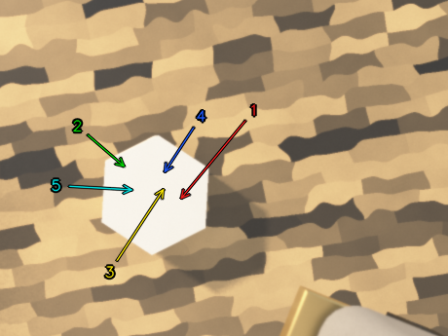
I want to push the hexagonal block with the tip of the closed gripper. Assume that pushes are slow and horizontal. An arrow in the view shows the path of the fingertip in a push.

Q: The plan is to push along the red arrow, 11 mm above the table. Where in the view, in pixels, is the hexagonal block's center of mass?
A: (152, 192)

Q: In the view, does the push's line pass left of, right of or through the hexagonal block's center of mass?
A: Right of it

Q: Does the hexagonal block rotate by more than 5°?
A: Yes
